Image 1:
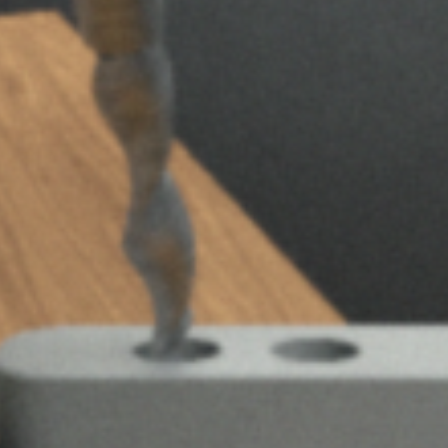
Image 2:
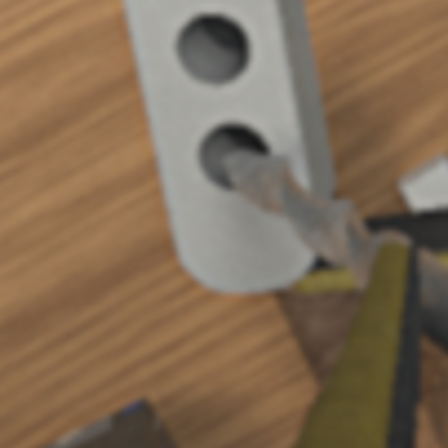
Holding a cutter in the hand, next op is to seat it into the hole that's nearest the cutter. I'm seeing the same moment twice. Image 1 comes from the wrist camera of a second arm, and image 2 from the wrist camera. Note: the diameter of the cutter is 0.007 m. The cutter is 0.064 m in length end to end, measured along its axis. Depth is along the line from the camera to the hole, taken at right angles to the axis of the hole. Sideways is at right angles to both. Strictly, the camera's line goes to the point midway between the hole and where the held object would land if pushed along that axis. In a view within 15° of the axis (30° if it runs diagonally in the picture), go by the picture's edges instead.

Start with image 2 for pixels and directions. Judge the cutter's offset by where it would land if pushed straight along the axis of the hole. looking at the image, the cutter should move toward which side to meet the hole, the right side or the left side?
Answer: the left side

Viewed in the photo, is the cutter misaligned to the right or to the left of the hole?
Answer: Right

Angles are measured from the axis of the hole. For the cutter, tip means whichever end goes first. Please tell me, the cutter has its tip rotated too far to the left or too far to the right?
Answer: Too far to the left.

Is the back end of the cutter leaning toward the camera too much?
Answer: Yes

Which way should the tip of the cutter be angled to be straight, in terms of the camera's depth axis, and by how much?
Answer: Toward the camera, 16°

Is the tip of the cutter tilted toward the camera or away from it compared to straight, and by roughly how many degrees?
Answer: Away from the camera, 16°

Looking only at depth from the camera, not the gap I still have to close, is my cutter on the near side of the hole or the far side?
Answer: It's on the near side.

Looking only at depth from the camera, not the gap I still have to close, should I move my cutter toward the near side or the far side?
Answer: Toward the far side.

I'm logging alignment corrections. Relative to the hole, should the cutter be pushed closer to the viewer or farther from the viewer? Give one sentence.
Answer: It should be pushed farther from the viewer.
